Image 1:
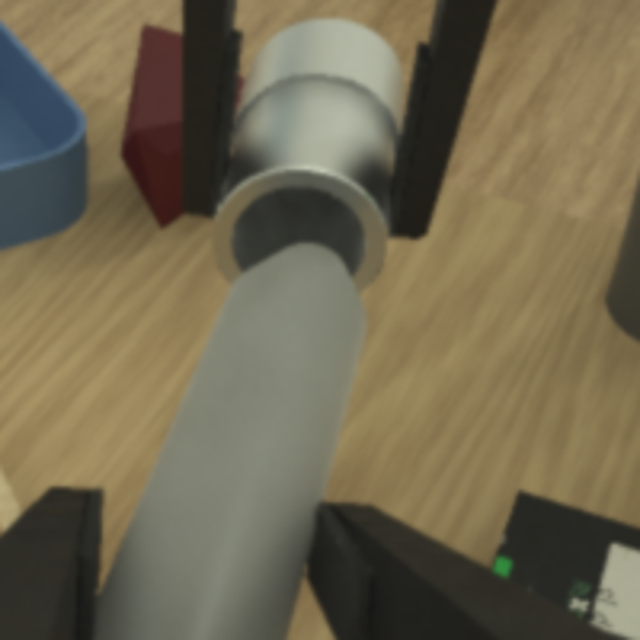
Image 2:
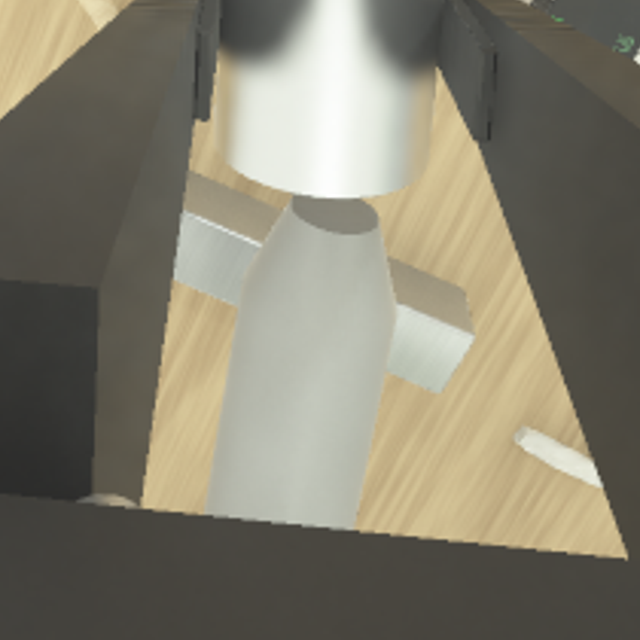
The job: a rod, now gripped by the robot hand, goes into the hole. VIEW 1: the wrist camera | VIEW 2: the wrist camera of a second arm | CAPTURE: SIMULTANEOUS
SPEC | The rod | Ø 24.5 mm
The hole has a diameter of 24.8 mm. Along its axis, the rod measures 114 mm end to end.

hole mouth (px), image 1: (297, 244)
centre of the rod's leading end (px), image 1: (308, 276)
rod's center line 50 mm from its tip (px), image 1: (250, 446)
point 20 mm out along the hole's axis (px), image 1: (287, 303)
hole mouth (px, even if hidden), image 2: (320, 147)
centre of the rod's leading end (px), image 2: (334, 210)
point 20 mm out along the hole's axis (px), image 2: (311, 264)
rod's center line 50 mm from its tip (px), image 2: (284, 484)
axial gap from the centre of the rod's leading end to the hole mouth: 0.010 m
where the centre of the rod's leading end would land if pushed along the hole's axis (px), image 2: (339, 148)
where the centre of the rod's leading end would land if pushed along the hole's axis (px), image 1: (313, 246)

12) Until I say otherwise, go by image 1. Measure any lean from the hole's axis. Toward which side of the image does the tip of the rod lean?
Right
